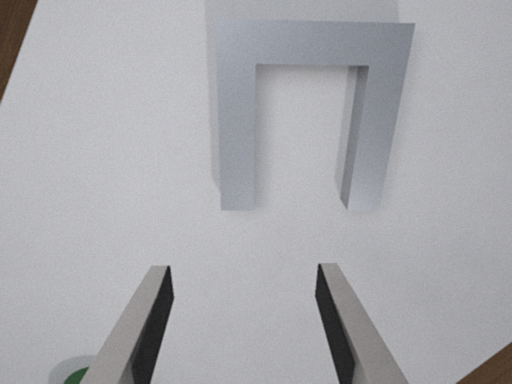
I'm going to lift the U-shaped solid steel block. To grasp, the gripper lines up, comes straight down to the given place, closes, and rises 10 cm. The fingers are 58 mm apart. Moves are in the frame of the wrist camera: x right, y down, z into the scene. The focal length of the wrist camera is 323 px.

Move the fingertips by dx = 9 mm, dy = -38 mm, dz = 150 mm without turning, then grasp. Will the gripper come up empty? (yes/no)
yes

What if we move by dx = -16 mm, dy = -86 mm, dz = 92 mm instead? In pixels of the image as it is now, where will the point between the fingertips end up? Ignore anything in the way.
[226, 119]

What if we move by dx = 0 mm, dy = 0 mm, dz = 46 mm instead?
[247, 257]

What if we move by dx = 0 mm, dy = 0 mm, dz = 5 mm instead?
[245, 277]

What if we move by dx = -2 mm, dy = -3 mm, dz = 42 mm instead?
[244, 254]
